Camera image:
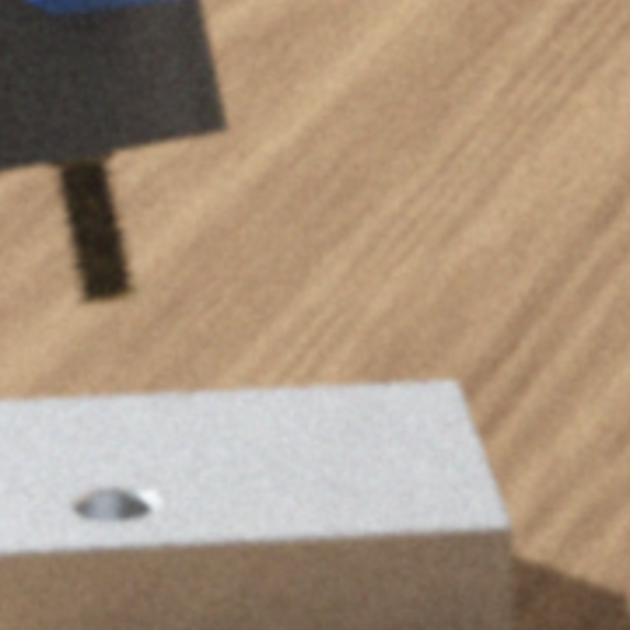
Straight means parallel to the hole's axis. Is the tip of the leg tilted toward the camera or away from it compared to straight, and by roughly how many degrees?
Toward the camera, 18°
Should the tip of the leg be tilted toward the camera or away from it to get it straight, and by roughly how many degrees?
Away from the camera, 18°
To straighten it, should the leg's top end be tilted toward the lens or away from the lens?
Toward the lens, 18 degrees.
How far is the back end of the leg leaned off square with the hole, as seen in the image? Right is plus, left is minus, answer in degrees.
-9°
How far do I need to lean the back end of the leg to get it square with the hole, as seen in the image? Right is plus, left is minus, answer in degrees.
9°
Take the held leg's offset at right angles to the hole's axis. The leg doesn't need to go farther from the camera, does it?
Yes, it does.
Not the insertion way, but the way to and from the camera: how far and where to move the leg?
4.7 mm farther from the camera
